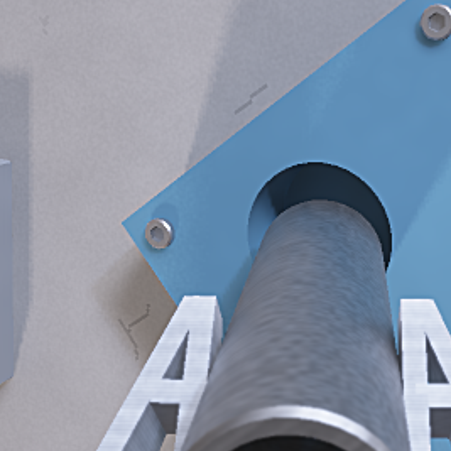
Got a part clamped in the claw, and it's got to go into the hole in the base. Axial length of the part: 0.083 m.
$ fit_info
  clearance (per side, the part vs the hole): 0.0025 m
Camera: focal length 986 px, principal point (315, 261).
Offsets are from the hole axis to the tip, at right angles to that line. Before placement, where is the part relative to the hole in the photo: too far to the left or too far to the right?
It's too far to the right.
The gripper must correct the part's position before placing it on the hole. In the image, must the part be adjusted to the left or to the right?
To the left
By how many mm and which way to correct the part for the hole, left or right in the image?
1.9 mm left
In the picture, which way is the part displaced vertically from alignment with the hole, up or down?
Down
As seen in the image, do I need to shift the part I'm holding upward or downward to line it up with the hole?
upward
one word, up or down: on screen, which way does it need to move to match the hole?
up
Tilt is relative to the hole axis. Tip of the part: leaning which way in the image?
Left
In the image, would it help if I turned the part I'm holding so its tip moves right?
Yes
